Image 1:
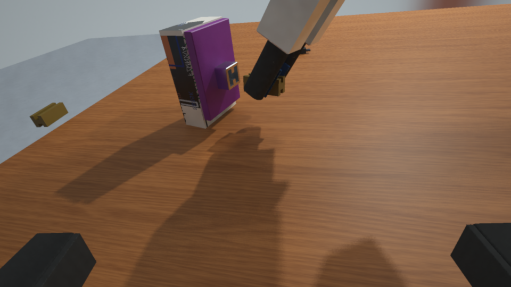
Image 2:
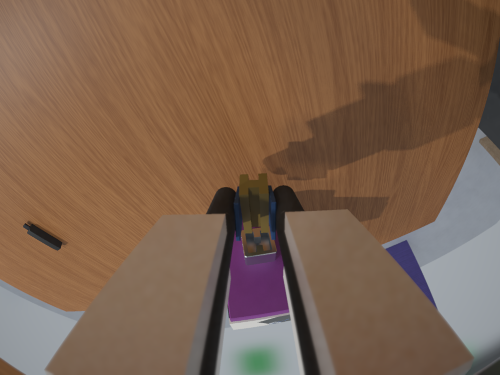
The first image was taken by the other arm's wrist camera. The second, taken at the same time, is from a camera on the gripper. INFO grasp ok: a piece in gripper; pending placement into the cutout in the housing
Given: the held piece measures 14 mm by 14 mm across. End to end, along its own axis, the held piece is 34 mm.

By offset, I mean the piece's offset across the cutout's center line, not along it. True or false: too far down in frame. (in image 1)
True

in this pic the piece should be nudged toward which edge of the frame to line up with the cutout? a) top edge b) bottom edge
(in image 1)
a

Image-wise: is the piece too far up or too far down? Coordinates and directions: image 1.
Too far down

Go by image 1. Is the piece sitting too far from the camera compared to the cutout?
Yes

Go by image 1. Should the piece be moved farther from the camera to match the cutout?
No

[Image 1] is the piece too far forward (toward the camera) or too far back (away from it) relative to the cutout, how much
too far back, 2.2 mm

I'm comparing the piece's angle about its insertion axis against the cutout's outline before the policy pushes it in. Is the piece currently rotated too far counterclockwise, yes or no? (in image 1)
No.

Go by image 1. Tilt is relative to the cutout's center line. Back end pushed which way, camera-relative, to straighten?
Toward the camera.

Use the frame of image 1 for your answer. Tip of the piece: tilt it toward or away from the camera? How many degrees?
Away, 2°
